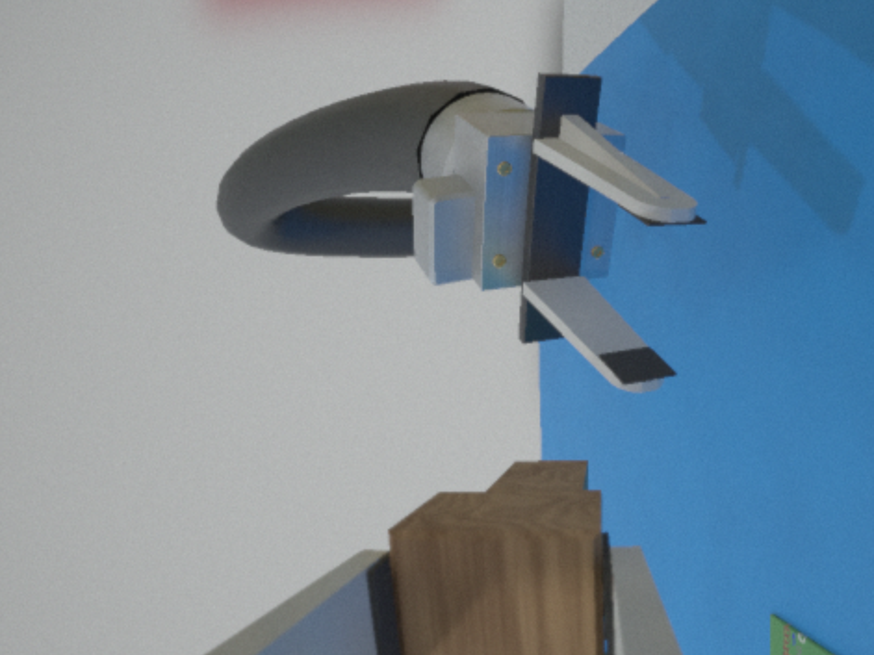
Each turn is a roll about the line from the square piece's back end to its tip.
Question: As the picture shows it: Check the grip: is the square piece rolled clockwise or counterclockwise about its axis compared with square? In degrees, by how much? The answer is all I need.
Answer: 1° clockwise
